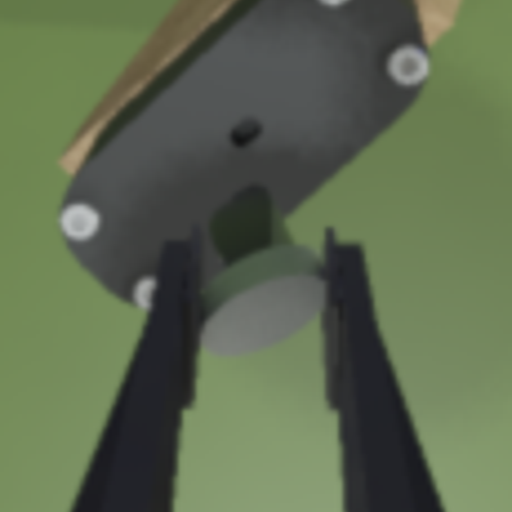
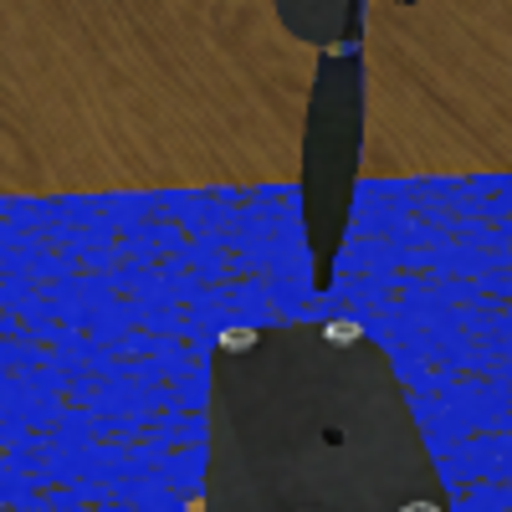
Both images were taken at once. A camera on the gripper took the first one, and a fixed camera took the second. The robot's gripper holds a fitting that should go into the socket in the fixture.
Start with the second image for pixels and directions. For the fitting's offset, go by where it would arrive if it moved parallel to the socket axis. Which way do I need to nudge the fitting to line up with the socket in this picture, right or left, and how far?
Right, 3 mm
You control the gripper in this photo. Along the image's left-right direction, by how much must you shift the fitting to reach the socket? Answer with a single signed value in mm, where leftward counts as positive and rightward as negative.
-3 mm
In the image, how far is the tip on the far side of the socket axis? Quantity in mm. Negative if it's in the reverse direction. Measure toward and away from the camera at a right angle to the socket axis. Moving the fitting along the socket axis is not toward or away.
-1
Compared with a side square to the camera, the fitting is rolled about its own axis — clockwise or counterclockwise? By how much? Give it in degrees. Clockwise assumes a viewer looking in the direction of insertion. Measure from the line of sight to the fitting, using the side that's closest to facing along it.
Unclear from this view: probably between 64° clockwise and 5° counterclockwise. I'd look again from closer, or from another side.
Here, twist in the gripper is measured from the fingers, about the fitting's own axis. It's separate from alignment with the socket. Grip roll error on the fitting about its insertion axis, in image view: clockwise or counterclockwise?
counterclockwise
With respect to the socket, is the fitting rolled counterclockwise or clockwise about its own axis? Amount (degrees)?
Unclear from this view: probably between 38° clockwise and 5° clockwise. A closer look or another angle would help.
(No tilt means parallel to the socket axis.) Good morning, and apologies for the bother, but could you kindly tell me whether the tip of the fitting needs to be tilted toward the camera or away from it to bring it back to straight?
Toward
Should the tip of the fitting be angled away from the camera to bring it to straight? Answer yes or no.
no
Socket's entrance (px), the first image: (245, 132)
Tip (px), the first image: (248, 197)
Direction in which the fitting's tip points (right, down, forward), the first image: [-0.03, -0.26, 0.97]
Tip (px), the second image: (321, 283)
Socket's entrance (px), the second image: (334, 435)
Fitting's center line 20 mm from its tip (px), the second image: (330, 168)
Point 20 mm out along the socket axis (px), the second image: (340, 318)
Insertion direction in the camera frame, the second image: [-0.10, 0.86, 0.50]
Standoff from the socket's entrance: 26 mm
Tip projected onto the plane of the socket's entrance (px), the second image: (314, 437)
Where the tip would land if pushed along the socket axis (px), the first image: (258, 146)
